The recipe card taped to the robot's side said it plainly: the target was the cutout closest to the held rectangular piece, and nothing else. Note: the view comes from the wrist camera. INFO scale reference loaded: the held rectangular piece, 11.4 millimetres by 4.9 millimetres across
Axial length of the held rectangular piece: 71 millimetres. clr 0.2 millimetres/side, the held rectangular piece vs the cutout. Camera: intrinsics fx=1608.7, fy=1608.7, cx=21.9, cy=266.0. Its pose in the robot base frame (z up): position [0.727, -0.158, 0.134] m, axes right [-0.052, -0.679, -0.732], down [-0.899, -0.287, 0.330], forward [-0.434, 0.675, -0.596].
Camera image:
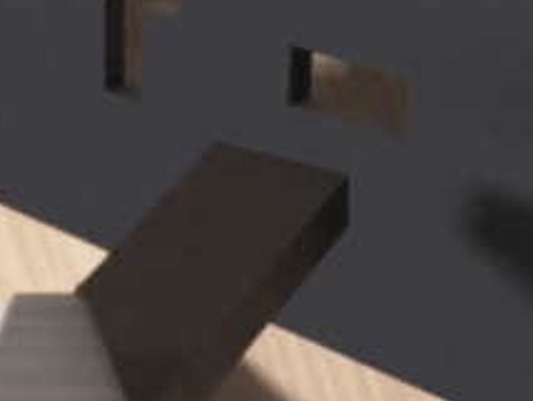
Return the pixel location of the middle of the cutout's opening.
[346, 94]

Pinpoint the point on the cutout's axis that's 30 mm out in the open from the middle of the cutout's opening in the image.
[96, 202]

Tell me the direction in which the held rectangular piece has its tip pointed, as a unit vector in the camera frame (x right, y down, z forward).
[0.57, -0.56, 0.60]

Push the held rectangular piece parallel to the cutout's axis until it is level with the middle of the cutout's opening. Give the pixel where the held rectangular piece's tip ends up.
[384, 133]

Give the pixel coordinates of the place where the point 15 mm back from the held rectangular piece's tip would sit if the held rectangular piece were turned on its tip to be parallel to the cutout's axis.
[153, 242]

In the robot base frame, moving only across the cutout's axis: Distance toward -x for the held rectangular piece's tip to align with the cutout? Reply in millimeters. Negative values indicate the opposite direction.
-3

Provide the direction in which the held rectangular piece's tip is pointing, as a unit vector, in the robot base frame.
[0.21, 0.18, -0.96]

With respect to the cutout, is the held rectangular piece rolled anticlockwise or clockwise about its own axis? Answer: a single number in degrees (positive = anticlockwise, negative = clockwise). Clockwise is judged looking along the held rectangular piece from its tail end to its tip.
-2

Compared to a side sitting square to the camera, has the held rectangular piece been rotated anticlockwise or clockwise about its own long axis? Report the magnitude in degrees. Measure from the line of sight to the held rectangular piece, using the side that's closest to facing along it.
34 degrees anticlockwise

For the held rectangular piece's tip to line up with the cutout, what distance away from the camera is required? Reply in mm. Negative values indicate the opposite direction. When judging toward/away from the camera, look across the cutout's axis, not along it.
2

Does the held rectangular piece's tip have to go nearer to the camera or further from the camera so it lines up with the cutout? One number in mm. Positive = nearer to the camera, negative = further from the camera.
-2

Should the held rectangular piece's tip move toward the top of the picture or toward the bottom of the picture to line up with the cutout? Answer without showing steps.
Up

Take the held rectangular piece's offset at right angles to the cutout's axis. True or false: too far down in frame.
True

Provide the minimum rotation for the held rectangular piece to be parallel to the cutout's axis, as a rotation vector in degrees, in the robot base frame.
[-11, 12, 0]

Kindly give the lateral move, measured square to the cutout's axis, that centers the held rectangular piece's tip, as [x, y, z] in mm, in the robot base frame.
[2.6, 4.0, 0.0]

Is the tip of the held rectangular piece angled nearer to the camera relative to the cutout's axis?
No

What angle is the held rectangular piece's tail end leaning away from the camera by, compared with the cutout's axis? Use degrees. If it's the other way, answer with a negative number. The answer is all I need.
-2
